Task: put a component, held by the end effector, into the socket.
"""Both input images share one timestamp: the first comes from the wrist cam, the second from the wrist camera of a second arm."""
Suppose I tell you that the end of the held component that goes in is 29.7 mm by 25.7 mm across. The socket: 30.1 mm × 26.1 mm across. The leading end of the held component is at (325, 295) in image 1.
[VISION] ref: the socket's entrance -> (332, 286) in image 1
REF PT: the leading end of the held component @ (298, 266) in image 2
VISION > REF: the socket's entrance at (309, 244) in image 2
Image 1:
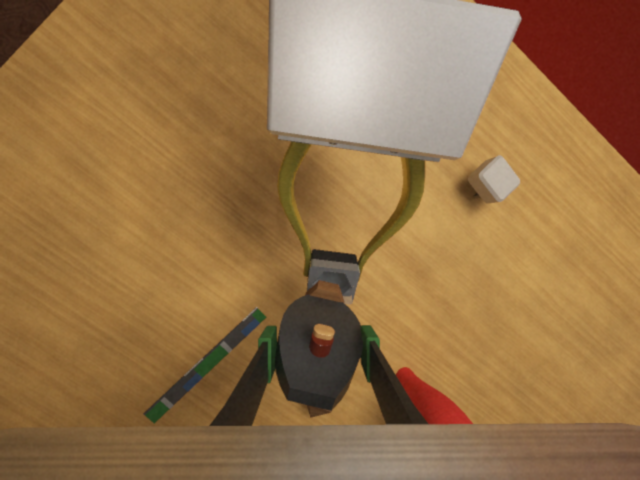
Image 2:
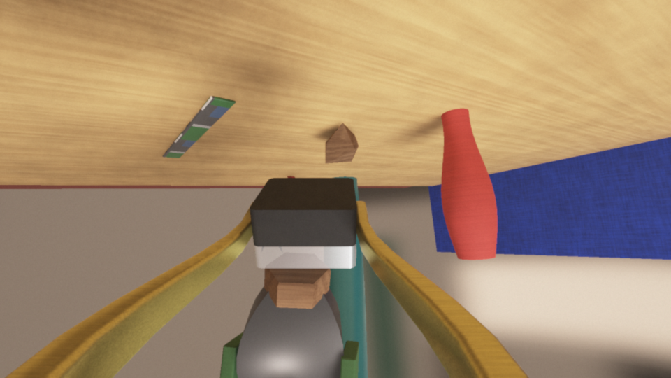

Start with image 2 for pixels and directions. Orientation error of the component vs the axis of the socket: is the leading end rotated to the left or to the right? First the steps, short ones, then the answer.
Leading end at (298, 266)
50 mm back along its center line: (292, 355)
If it were straight, that would be at (303, 349)
The difference has a component of 10.9 px to the left
At about 2.02 px/mm, that's 10.9 / 2.02 = 5.4 mm
Its back end leans asin(5.4 / 50) = 6° that way, so its leading end points to the right
Answer: Right

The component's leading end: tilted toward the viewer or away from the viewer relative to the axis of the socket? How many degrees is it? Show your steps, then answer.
Leading end at (298, 266)
50 mm back along its center line: (292, 355)
If it were straight, that would be at (303, 349)
The difference has a component of 5.1 px toward the viewer
At about 1.75 px/mm, that's 5.1 / 1.75 = 2.9 mm
Its back end leans asin(2.9 / 50) = 3° that way, so its leading end points away from the viewer
Answer: 3° away

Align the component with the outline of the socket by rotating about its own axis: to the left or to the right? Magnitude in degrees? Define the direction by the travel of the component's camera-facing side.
4° left

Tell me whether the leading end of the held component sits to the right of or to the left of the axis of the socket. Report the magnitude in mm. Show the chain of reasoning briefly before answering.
Leading end at (298, 266), socket at (309, 244)
Gap along the axis ≈ 11.8 mm
Pushed straight in, it lands at (297, 244)
Its miss has a component of 12.7 px to the left
Scale that way ≈ 2.31 px/mm
Offset = 12.7 / 2.31 = 5.5 mm
Answer: 5.5 mm left

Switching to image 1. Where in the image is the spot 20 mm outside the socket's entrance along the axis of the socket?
(332, 303)

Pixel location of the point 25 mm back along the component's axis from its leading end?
(322, 318)

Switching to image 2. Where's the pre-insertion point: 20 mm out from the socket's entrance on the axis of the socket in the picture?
(311, 281)

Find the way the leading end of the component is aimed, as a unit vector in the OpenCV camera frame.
[0.10, -0.96, -0.27]

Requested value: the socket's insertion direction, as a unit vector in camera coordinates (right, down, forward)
[0.00, -0.94, -0.34]

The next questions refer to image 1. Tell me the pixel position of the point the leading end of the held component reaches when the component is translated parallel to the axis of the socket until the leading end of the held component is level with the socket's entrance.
(325, 285)

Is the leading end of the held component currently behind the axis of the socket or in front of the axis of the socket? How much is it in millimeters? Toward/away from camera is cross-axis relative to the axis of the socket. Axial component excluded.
1.0 mm in front

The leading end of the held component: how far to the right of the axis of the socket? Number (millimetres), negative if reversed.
-5.5

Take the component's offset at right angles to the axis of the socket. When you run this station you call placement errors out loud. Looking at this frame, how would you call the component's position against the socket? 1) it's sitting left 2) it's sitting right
1
